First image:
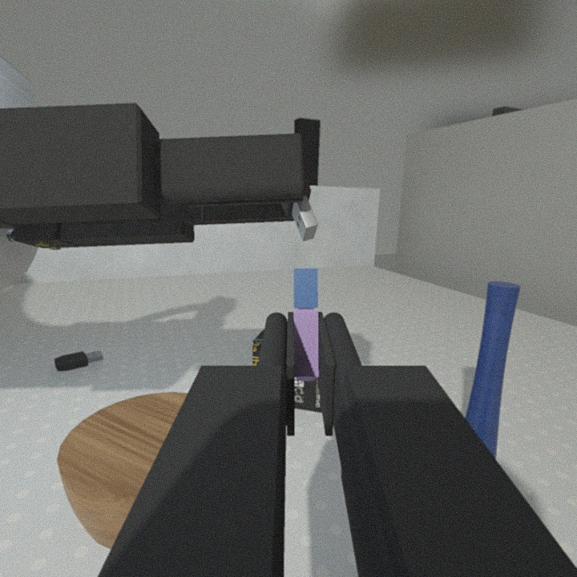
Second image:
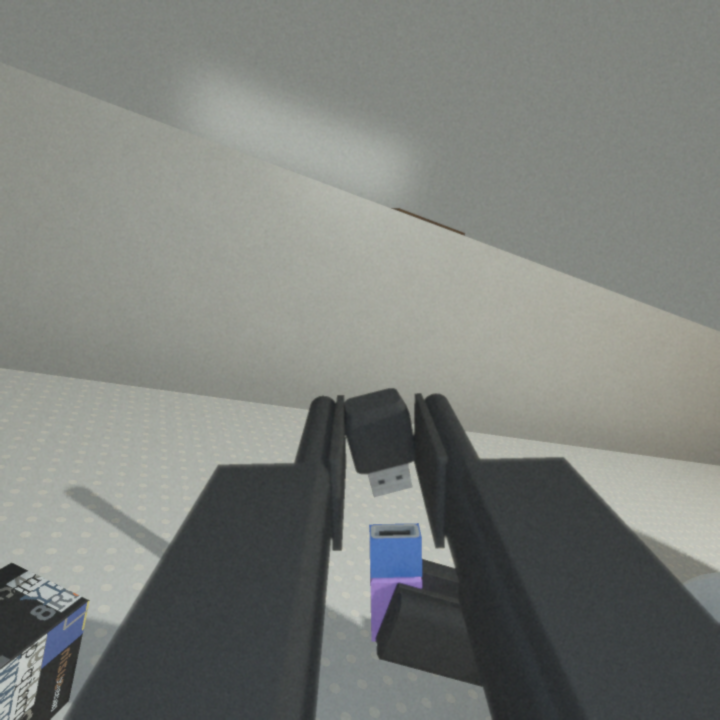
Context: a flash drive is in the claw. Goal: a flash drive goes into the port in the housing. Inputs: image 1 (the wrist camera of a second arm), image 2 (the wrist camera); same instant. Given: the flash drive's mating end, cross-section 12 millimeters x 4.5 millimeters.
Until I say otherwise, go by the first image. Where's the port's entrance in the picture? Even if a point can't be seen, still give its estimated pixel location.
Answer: (304, 270)
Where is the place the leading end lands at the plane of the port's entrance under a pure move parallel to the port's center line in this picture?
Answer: (310, 271)
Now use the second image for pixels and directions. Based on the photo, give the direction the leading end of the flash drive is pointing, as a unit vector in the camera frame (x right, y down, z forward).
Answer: [0.19, 0.82, 0.53]
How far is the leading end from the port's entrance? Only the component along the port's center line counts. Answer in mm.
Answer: 13.4 mm
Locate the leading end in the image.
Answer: (391, 487)
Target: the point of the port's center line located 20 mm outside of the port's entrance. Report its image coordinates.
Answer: (394, 469)
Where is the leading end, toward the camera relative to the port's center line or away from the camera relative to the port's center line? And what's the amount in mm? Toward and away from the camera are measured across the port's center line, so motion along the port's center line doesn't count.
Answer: Away, 2.0 mm
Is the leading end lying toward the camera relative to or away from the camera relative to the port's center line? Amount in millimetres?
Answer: Away, 2.0 mm
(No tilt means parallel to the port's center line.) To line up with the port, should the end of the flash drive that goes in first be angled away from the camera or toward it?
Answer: toward
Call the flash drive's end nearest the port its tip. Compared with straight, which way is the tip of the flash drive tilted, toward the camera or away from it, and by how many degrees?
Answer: Away from the camera, 21°
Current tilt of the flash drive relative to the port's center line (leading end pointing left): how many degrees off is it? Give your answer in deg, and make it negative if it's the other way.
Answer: -9
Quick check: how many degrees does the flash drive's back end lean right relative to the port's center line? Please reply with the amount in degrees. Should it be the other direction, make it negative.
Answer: -9
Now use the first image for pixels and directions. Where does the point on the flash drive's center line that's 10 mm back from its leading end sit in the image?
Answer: (300, 209)
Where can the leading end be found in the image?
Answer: (310, 233)
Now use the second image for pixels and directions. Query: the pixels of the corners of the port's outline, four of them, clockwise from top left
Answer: (374, 527), (414, 526), (416, 535), (374, 536)
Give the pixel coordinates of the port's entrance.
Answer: (394, 531)
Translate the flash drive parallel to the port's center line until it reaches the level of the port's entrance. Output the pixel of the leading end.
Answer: (392, 527)
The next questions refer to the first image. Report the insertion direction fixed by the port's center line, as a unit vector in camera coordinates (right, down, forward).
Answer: [0.00, 1.00, -0.07]
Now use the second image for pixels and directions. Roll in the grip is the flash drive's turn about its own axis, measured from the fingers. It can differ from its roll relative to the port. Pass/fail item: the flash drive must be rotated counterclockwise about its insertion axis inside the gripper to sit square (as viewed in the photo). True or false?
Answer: False
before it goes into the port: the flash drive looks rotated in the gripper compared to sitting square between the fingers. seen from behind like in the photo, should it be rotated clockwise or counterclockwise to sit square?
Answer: clockwise
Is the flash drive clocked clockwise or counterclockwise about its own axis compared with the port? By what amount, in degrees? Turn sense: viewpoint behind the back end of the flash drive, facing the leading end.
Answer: Counterclockwise, 6°
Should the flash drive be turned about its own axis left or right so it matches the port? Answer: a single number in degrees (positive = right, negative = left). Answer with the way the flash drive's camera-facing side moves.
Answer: -6
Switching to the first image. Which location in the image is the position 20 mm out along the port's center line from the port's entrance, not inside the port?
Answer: (304, 214)
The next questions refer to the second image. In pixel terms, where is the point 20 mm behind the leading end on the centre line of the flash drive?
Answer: (380, 438)
